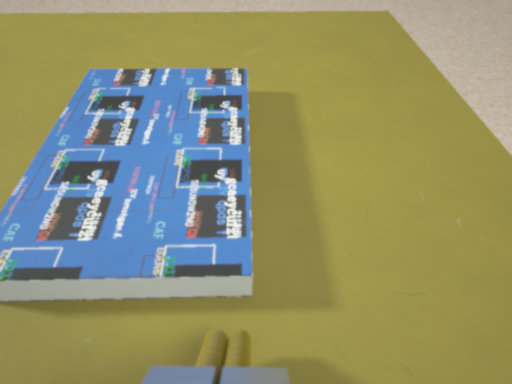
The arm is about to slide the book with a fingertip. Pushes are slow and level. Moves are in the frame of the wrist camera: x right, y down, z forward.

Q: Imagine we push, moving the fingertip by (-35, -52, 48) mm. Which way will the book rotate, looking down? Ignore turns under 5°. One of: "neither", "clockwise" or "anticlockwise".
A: neither
